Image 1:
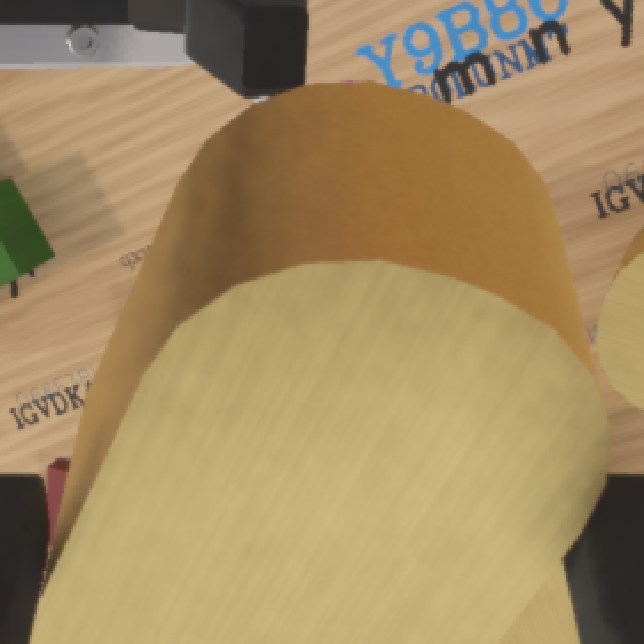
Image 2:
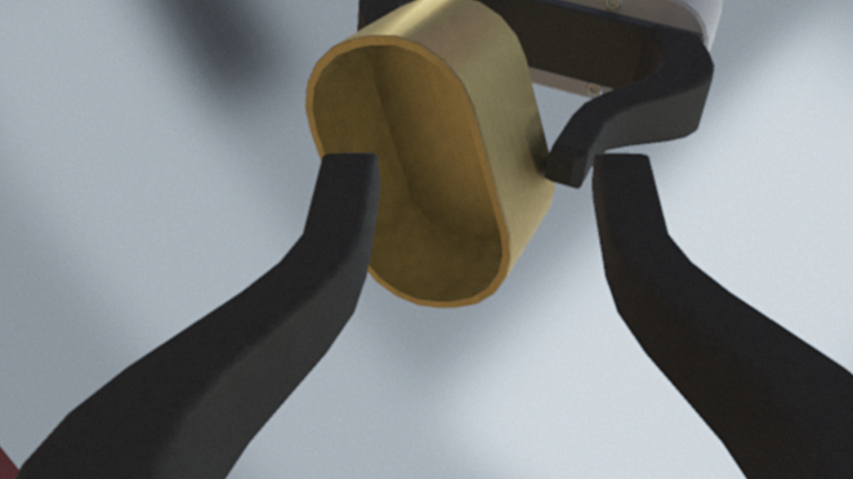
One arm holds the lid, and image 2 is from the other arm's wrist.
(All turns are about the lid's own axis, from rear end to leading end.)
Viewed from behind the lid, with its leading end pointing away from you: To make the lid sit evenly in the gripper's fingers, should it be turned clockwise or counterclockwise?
counterclockwise
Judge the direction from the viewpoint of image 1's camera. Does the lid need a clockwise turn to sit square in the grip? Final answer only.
no
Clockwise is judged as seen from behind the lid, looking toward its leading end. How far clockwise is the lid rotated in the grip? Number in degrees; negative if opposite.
+24.0
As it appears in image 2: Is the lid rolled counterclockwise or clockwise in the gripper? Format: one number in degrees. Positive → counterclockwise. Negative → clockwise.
+24.0
